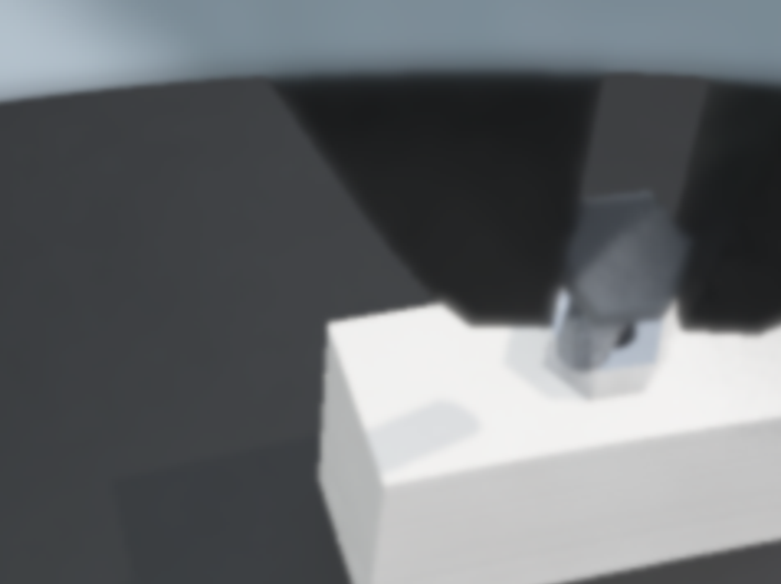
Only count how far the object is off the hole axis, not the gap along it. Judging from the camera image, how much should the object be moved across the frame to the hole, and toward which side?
2.1 mm toward the right

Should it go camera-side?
No.

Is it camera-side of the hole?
Yes.

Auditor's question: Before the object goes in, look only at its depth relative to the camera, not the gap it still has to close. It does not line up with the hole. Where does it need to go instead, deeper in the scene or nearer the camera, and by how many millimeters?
Deeper in the scene, 11.3 mm

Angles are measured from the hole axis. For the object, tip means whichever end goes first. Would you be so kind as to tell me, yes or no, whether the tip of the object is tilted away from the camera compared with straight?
Yes

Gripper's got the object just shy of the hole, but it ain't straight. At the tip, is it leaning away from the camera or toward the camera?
Away

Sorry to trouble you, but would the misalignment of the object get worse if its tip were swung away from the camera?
Yes
